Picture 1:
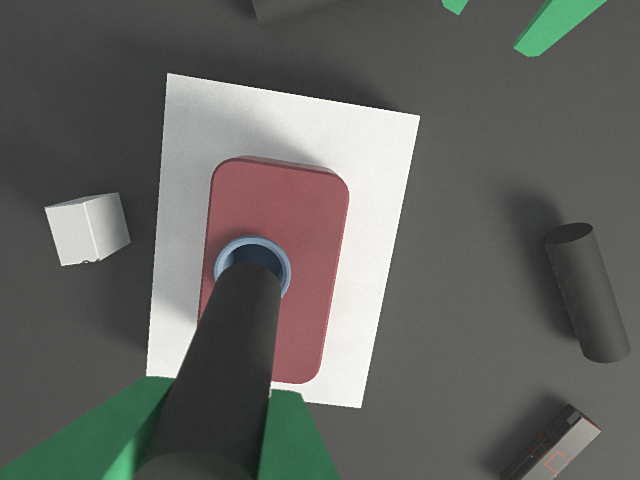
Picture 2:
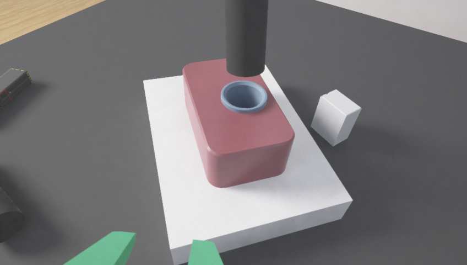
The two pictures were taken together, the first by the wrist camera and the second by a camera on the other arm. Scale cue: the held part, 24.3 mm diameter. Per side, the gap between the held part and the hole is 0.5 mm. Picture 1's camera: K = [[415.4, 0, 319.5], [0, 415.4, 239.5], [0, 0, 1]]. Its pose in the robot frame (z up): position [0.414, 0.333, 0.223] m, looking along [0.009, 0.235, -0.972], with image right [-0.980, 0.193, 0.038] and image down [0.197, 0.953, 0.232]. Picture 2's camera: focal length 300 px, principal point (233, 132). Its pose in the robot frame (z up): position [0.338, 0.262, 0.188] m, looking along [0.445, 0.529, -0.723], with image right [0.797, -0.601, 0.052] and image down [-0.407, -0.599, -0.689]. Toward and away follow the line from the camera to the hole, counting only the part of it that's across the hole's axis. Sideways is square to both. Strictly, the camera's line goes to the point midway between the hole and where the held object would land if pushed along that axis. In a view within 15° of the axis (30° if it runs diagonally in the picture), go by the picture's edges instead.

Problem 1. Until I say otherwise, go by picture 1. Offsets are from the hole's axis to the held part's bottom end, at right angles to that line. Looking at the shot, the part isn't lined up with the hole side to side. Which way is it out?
Right
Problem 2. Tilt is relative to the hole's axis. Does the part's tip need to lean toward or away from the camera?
It needs to lean away from the camera.
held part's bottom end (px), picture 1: (248, 291)
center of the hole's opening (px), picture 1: (252, 274)
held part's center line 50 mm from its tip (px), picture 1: (222, 391)
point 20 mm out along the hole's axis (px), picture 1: (245, 291)
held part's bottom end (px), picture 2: (245, 68)
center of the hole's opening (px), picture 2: (244, 94)
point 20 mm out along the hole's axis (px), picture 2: (246, 69)
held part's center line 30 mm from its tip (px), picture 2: (246, 19)
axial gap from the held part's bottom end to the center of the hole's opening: 21.4 mm
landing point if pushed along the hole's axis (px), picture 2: (243, 94)
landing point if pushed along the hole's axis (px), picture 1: (254, 273)
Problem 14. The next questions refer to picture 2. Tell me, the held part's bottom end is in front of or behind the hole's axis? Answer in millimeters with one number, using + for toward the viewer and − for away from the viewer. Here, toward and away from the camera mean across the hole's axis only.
0.7
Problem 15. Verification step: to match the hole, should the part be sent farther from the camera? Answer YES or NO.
YES
